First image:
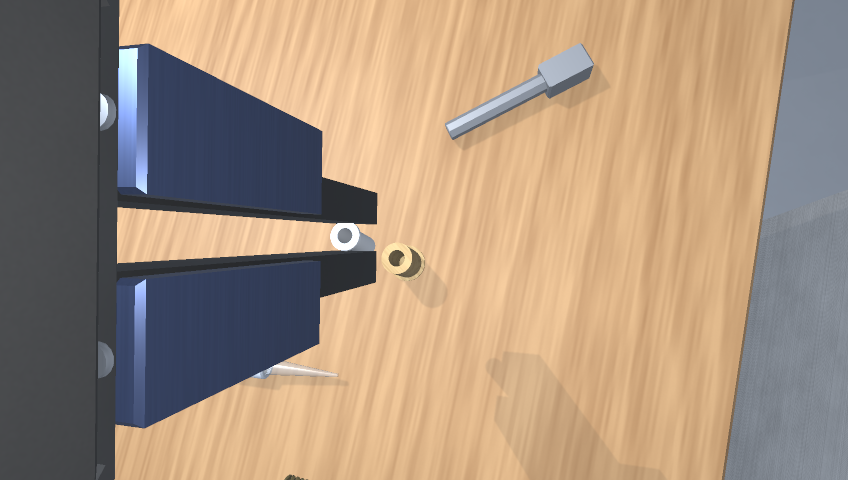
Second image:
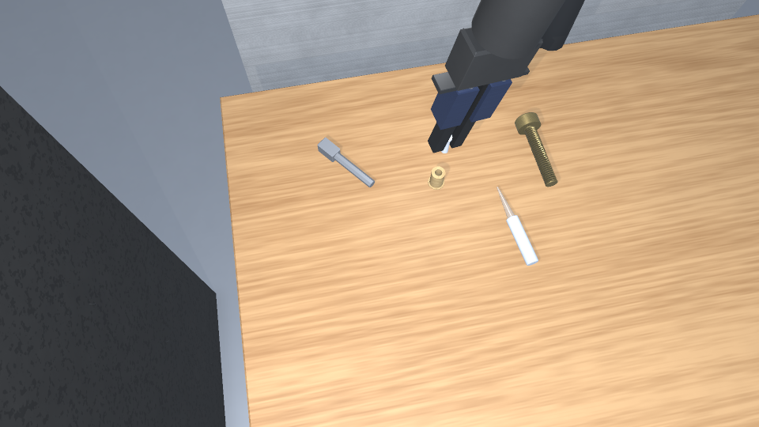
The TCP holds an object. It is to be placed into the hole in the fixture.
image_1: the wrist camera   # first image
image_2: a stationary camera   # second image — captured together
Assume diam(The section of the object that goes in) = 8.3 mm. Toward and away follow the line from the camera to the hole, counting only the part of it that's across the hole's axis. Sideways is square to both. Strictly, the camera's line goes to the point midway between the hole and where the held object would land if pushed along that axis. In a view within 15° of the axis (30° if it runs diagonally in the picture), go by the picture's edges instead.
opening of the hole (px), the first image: (396, 258)
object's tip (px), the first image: (365, 246)
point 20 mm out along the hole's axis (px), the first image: (386, 253)
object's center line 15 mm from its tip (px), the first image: (355, 240)
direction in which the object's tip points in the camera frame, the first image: [0.17, 0.15, 0.97]
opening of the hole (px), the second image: (438, 172)
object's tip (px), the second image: (444, 150)
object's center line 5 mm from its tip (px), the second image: (444, 148)
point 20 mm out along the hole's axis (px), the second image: (440, 164)
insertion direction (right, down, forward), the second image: [0.00, 0.40, 0.92]
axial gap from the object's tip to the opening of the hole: 53.9 mm
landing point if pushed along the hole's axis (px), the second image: (439, 172)
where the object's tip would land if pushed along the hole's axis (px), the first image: (396, 259)
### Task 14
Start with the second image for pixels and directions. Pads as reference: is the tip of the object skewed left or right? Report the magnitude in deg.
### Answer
Can't tell exactly from this view: probably between 7° left and 29° right. I'd look again from closer, or from another side.
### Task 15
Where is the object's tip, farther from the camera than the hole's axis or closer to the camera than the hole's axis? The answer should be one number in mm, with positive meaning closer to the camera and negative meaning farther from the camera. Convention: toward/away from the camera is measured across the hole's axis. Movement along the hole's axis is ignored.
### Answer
-0.4
